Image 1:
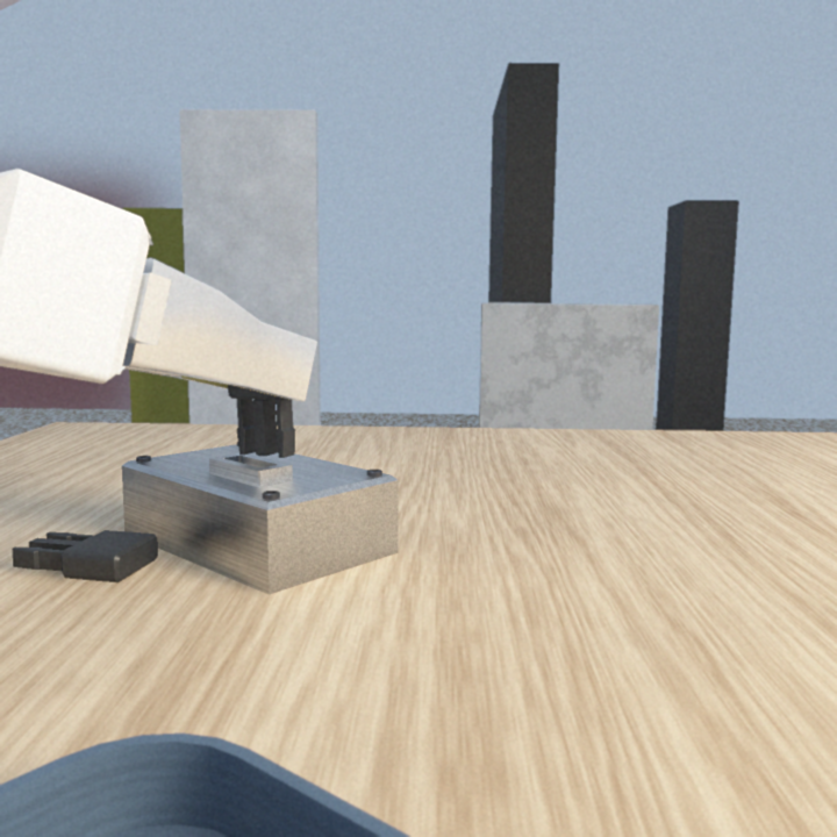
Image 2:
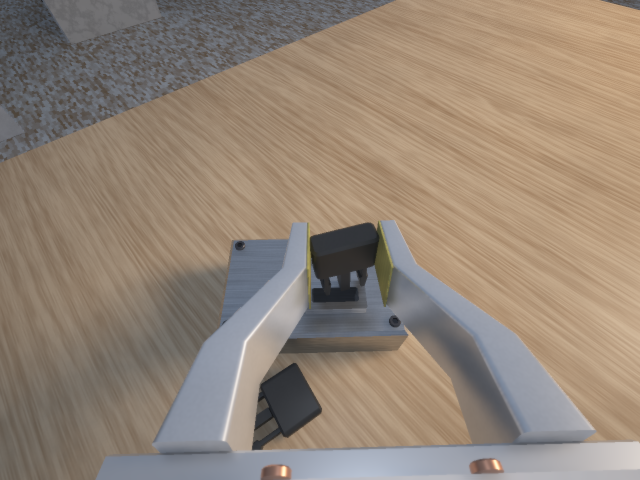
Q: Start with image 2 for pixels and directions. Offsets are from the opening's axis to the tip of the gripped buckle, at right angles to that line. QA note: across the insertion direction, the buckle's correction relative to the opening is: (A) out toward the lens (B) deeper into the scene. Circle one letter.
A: A

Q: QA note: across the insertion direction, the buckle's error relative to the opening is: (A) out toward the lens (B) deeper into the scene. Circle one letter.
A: B

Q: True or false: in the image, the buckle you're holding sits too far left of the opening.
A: False

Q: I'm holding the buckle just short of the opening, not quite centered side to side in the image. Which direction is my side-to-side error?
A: Rightward.

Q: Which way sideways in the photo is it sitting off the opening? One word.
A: right

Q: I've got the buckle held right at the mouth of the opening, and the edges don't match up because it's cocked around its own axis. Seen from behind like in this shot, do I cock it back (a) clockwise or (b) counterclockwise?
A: a

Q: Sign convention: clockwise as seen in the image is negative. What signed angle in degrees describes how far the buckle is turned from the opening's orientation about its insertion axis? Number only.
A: 13

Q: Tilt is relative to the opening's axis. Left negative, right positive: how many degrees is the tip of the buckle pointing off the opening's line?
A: 3°

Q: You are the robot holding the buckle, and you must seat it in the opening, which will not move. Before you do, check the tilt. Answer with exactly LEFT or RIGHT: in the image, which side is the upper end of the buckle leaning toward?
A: LEFT

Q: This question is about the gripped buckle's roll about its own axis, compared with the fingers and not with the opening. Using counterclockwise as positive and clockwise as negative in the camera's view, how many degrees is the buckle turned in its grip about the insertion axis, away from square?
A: +13°

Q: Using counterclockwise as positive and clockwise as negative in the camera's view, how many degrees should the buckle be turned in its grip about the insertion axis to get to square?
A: -13°

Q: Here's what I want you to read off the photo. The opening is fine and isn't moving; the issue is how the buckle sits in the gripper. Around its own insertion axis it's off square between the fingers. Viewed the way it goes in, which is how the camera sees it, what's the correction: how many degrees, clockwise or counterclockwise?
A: 13 degrees clockwise
